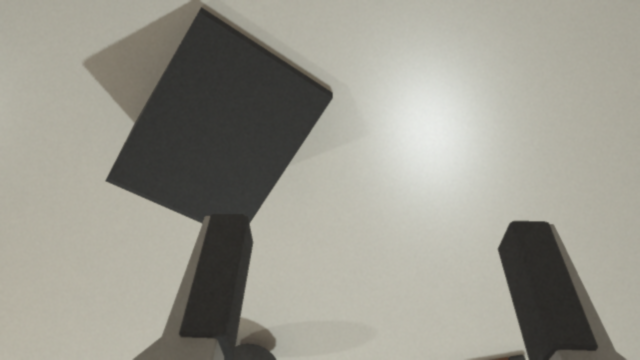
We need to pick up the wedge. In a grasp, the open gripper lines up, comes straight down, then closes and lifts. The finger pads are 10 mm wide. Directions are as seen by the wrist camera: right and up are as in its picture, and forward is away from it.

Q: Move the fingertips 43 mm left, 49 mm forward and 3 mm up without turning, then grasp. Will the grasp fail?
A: Yes.

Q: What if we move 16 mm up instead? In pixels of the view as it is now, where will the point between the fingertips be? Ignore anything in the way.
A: (375, 168)

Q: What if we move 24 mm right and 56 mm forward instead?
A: (422, 214)

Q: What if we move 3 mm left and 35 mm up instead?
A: (363, 90)

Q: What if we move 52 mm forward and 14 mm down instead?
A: (357, 254)

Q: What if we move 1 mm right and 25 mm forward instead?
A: (369, 222)

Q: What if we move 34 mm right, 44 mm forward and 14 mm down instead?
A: (458, 258)
